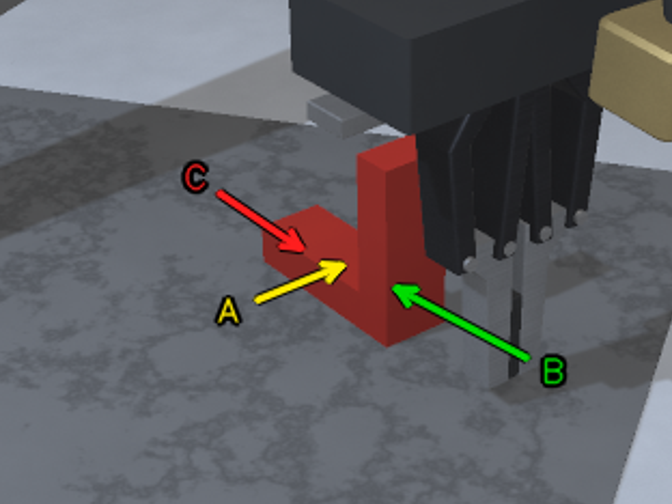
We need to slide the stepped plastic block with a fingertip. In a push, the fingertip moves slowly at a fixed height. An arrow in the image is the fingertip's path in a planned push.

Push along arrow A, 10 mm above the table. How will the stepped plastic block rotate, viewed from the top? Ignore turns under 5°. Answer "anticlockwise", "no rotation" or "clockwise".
clockwise
